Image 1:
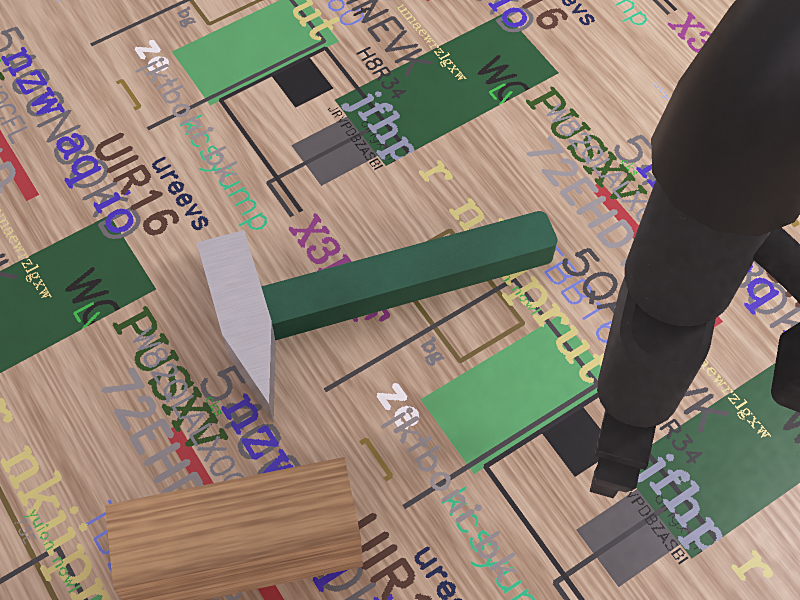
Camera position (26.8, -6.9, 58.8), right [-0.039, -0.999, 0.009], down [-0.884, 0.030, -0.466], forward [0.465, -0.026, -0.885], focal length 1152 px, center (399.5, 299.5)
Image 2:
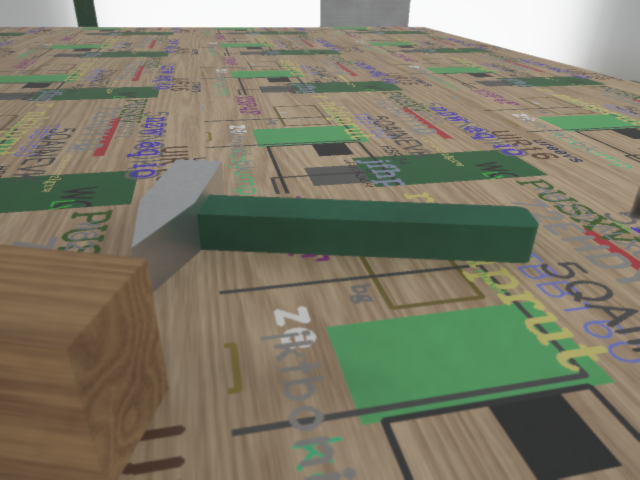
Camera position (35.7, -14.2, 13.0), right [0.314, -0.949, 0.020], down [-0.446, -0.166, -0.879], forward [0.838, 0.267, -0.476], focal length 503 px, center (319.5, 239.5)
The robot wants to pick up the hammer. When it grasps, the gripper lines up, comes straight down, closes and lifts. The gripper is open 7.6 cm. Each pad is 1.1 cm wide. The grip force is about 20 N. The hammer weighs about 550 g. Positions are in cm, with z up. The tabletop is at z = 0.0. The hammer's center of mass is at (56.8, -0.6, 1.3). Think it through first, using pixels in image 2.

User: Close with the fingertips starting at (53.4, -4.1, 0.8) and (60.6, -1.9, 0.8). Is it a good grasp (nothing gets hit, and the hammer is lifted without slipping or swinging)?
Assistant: Open fingertips: (227, 265) and (250, 199)
Their height above the table: 0.8 cm
Way in: clear.
The fingers overlap it by 1.3 cm from their tips.
Width at the pads: 2.4 cm
Once gripped, the pads press on it head-on.
Weight: about 550 g
Center of mass: (197, 213), 2.4 cm horizontally from the middle of where it's gripped
The pads can hold that.
Answer: Yes
